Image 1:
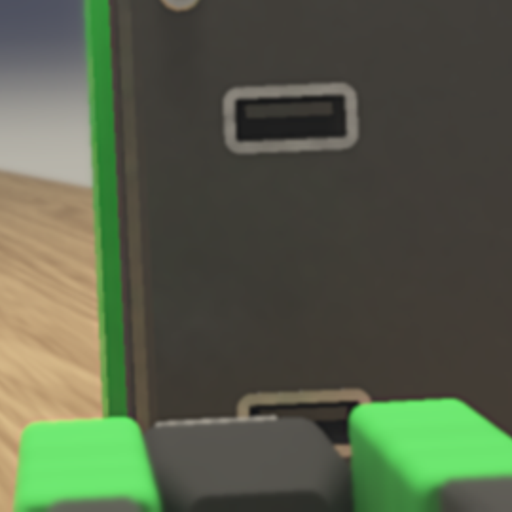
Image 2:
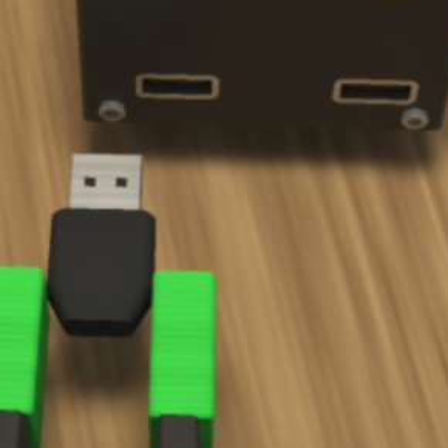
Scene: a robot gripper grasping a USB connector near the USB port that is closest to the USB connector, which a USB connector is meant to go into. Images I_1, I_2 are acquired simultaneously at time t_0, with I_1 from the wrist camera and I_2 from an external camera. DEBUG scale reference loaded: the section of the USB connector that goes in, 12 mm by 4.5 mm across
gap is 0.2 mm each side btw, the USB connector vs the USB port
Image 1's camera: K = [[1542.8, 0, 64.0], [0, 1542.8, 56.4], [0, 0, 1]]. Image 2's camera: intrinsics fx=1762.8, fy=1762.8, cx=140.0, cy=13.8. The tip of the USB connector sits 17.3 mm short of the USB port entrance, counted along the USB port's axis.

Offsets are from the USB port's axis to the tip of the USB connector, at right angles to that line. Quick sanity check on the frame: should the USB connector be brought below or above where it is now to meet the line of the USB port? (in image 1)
Below

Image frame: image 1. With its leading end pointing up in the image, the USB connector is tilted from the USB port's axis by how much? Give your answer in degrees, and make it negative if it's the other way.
-0.2

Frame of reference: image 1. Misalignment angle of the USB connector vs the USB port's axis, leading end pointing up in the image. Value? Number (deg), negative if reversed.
-0.2

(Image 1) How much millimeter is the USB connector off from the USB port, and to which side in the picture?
12 mm to the left

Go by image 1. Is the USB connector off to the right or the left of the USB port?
It's off to the left.
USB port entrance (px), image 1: (305, 424)
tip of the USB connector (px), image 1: (217, 442)
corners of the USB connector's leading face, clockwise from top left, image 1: (155, 422), (276, 415), (278, 461), (157, 468)
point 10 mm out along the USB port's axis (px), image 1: (320, 445)
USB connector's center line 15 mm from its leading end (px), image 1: (234, 479)
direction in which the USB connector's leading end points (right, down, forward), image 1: [-0.01, 0.03, 1.00]
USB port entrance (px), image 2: (177, 86)
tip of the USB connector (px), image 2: (107, 160)
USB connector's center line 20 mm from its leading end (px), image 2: (101, 264)
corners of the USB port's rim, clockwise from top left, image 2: (141, 77), (212, 79), (211, 95), (142, 93)
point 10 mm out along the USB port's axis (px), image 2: (175, 134)
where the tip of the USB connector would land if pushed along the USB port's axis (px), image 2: (112, 77)
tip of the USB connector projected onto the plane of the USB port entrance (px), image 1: (200, 407)
